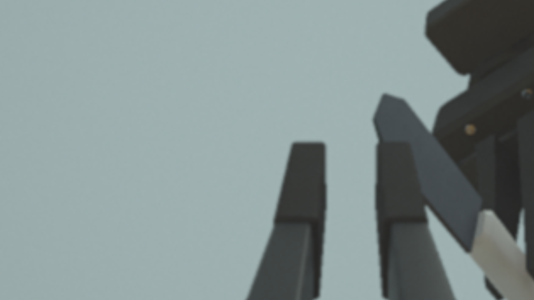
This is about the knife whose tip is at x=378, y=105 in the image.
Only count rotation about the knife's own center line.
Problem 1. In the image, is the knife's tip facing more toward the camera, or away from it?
Toward
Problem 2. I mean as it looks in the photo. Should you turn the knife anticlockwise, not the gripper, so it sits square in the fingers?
Yes
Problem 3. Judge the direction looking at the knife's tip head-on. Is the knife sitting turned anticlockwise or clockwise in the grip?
Clockwise
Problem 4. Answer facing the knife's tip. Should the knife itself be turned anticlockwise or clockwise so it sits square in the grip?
Anticlockwise
